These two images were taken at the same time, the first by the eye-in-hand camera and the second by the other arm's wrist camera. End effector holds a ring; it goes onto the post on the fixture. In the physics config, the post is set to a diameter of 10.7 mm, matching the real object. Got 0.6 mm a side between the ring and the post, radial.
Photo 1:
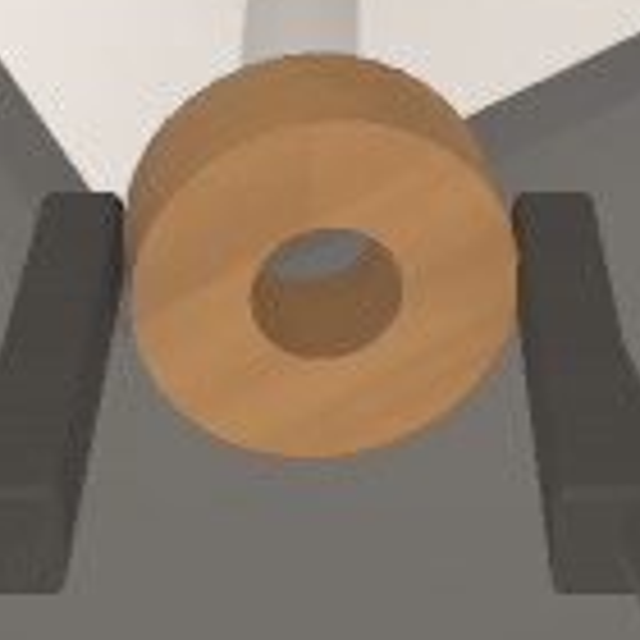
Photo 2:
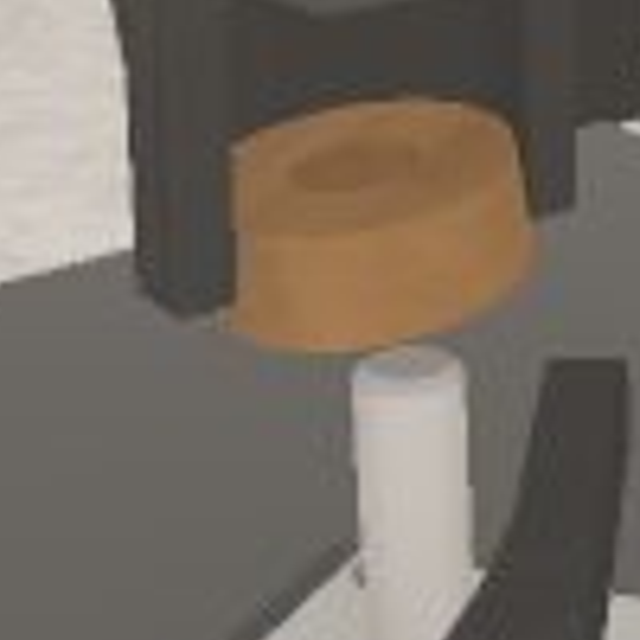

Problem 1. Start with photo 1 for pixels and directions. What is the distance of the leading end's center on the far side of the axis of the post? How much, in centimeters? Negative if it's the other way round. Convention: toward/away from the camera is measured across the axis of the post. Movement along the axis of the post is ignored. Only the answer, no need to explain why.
0.3
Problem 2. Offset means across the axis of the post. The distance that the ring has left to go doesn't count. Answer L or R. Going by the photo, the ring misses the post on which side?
R
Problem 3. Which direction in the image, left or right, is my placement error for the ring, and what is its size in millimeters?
Right, 1 mm
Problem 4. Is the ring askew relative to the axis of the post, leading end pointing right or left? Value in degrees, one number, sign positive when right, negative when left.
-8.1
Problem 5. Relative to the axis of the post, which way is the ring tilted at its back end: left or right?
Right
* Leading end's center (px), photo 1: [308, 216]
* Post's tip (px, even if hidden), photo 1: [295, 136]
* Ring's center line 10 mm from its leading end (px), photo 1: [324, 282]
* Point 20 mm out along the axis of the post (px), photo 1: [288, 263]
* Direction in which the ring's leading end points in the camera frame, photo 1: [-0.14, -0.39, 0.91]
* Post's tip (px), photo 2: [407, 362]
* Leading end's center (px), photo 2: [376, 275]
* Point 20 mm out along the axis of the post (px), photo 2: [397, 165]
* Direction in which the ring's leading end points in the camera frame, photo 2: [0.10, 0.92, 0.38]
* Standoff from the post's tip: 0.8 cm
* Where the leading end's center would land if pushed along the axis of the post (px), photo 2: [380, 357]
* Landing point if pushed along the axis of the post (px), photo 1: [310, 164]
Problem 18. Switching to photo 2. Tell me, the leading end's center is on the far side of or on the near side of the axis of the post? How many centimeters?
0.2 cm to the far side
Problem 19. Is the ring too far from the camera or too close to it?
Too far from the camera, by 2 mm.
